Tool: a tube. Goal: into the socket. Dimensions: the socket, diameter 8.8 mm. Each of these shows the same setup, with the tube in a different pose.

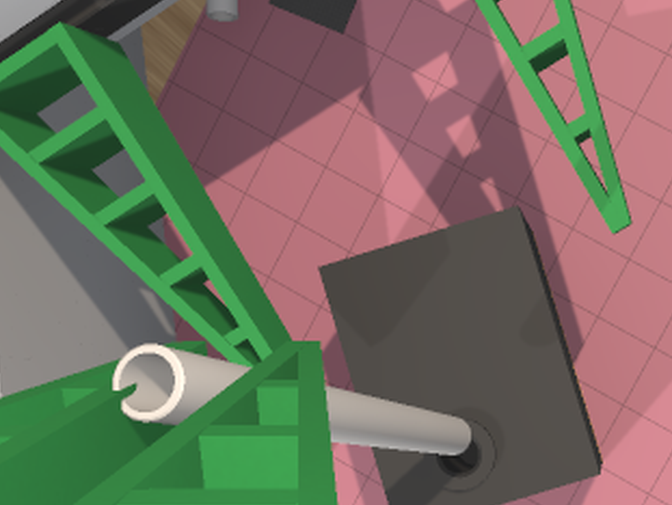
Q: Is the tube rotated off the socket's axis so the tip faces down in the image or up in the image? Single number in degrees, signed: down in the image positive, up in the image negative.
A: +5
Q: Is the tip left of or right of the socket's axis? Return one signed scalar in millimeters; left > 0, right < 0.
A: -0.5
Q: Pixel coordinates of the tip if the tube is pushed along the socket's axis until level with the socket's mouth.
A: (461, 433)
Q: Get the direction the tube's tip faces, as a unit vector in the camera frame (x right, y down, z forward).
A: [0.15, 0.12, 0.98]

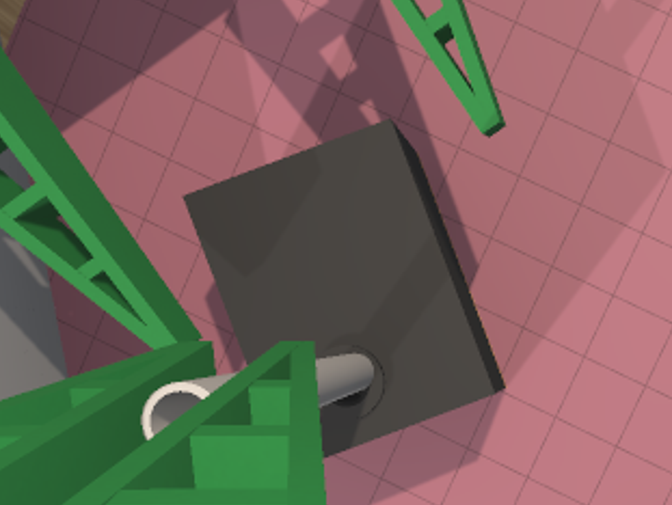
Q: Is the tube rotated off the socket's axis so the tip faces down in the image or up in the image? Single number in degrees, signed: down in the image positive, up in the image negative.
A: -1
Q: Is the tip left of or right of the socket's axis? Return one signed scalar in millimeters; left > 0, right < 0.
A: -2.0
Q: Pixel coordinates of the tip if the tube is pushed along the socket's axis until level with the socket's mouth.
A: (355, 372)
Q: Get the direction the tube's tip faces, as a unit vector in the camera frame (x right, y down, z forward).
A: [-0.06, -0.03, 1.00]

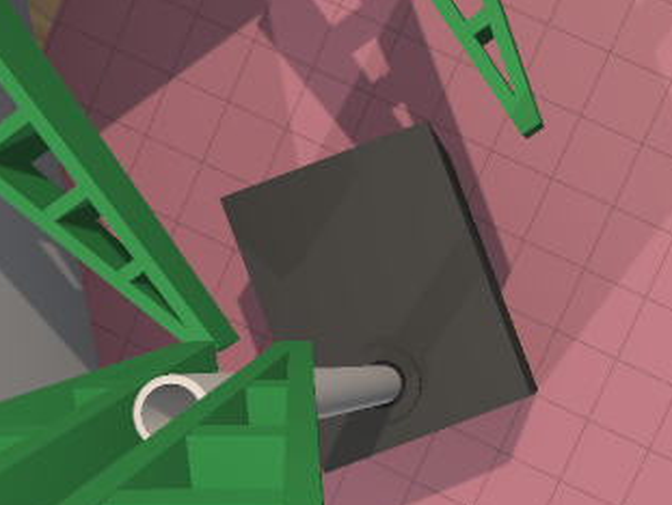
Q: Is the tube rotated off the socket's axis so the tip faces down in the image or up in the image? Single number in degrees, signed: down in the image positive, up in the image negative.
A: 0
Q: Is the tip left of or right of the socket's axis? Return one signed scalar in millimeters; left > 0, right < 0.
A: 0.0
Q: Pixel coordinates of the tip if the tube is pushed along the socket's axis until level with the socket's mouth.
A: (382, 384)
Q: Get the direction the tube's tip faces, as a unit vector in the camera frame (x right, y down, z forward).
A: [0.00, 0.00, 1.00]

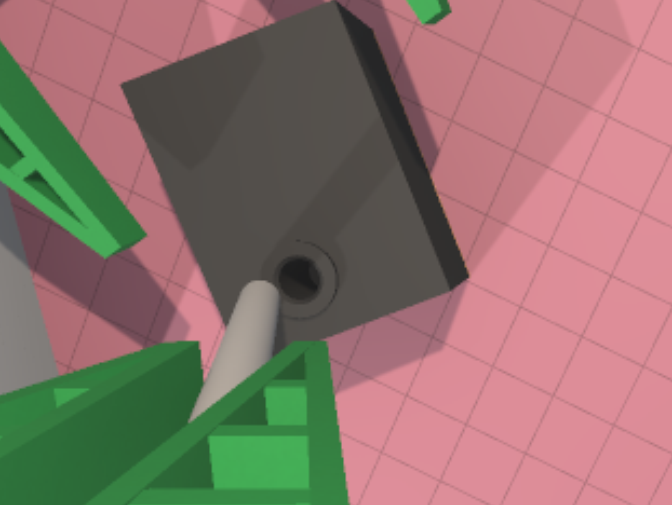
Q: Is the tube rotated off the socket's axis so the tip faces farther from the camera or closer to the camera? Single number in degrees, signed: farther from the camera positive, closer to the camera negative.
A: +13
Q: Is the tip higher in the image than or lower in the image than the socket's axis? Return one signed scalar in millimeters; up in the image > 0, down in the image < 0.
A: -1.5
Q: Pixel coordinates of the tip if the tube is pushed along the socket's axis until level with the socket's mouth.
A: (261, 298)
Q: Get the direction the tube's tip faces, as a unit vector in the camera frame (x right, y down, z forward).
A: [-0.25, -0.21, 0.94]

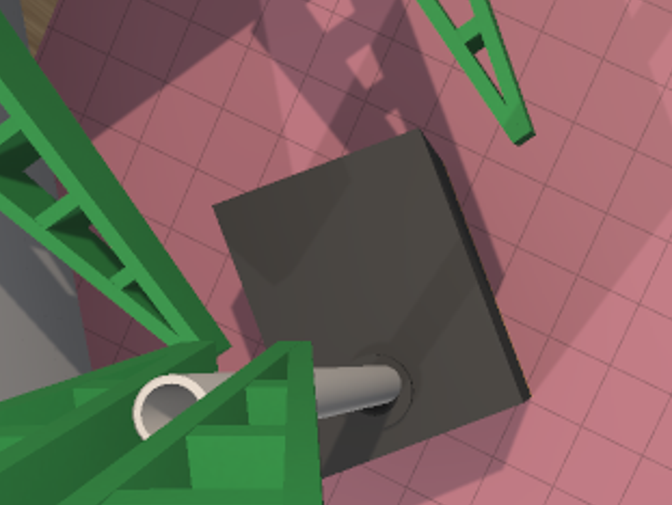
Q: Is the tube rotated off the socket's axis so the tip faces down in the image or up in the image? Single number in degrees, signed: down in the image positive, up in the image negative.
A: 0
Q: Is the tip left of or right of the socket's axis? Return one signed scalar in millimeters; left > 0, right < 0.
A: -1.7
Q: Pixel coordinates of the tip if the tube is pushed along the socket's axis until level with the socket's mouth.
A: (382, 384)
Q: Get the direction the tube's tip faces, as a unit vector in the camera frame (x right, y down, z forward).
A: [0.00, 0.00, 1.00]

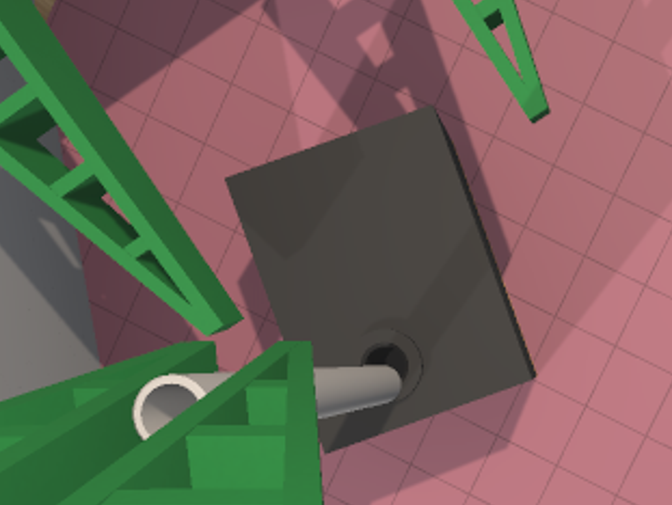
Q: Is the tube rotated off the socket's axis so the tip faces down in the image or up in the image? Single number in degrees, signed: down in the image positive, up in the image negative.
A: 0
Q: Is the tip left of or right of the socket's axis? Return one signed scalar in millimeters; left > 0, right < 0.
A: +0.2
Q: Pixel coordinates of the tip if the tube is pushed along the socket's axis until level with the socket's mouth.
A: (383, 384)
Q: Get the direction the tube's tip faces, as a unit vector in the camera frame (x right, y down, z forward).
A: [0.00, 0.00, 1.00]

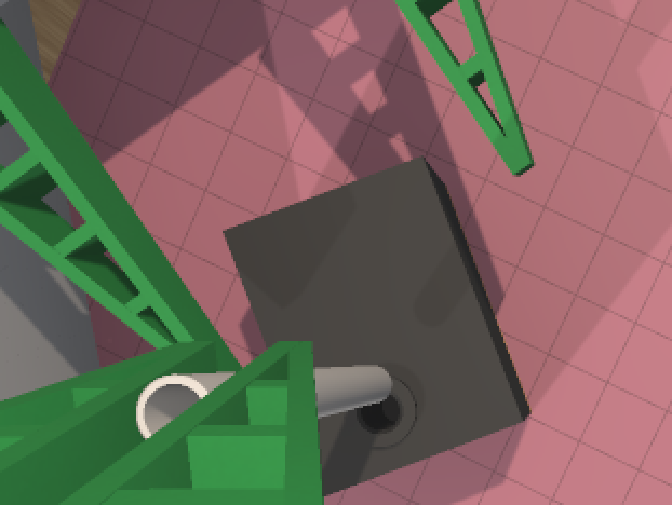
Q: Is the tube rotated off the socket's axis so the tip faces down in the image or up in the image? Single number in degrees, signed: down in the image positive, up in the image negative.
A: 0
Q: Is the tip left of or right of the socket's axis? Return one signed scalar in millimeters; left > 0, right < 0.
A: -0.2
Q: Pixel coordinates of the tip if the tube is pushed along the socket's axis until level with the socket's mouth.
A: (380, 383)
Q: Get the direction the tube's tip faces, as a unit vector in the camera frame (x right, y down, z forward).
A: [-0.02, 0.00, 1.00]
